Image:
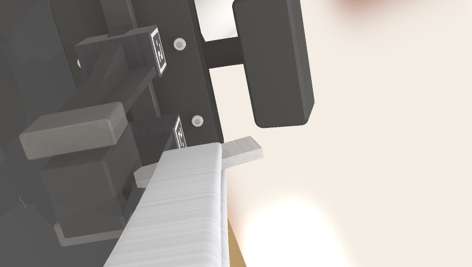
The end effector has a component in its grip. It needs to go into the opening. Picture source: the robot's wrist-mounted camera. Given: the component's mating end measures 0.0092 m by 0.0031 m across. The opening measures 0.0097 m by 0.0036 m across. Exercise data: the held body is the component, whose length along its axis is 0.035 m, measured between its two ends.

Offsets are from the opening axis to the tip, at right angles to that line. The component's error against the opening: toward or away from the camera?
Away

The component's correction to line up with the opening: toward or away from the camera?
Toward

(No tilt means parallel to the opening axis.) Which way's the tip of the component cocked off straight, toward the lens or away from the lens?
Toward

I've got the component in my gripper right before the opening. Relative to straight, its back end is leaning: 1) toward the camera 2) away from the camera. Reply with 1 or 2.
2

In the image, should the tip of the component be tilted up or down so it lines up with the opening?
up

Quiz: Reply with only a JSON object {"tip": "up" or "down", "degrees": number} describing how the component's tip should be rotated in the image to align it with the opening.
{"tip": "up", "degrees": 7}

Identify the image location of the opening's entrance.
[128, 189]

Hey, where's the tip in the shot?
[135, 180]

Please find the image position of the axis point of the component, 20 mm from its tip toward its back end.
[205, 160]

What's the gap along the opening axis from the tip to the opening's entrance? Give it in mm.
1.1 mm

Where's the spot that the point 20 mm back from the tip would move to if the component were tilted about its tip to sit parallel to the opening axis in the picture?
[207, 169]

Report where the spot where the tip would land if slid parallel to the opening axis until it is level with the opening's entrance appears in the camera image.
[131, 181]

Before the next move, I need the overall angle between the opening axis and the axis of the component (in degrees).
18
